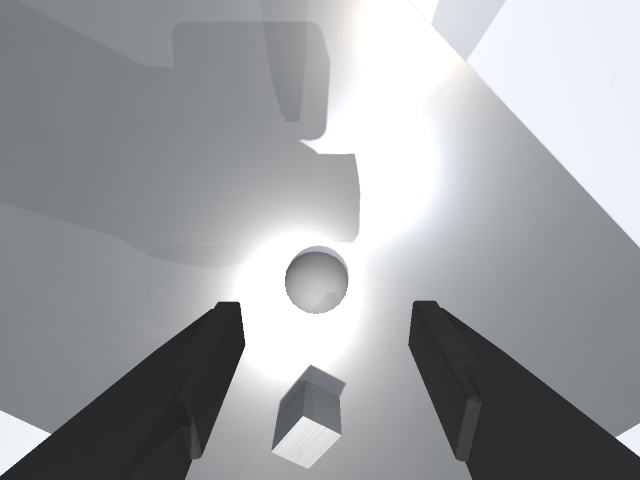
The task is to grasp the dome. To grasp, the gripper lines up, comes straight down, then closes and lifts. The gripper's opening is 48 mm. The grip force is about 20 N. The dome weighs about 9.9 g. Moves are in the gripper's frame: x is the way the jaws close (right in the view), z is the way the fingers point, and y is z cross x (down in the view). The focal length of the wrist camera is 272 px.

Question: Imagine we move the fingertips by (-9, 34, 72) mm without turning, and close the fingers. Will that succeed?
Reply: No.
